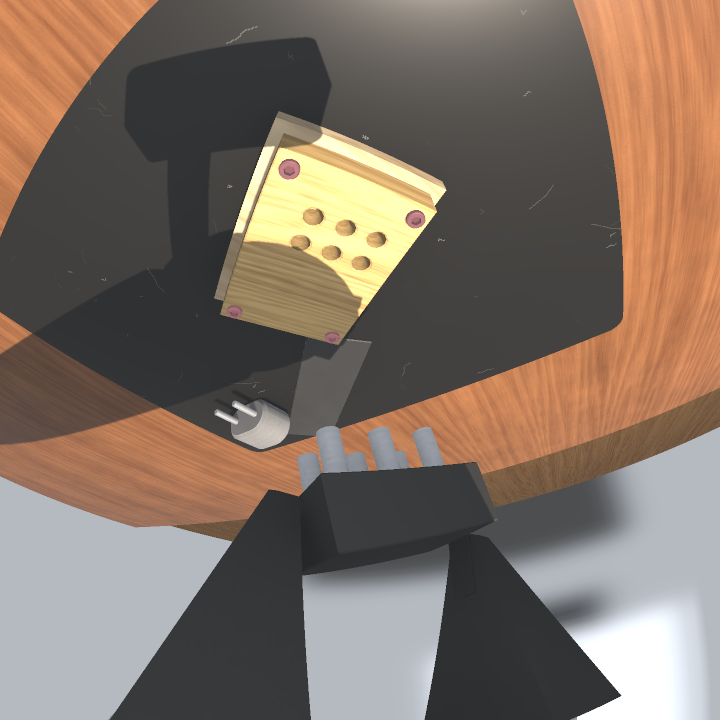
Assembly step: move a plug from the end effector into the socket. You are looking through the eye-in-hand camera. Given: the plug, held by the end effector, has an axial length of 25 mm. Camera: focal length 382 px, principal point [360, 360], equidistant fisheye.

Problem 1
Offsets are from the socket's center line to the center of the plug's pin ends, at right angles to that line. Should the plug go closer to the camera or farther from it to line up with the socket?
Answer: Farther
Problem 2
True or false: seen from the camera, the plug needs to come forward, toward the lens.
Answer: False
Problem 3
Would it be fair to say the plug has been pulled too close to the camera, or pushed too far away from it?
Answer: pulled
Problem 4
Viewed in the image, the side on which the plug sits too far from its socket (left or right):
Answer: Right
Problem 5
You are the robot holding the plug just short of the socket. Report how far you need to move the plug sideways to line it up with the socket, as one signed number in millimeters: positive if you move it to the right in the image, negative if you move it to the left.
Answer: -4.7 mm
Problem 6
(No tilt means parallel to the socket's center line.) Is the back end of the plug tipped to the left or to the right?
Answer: right
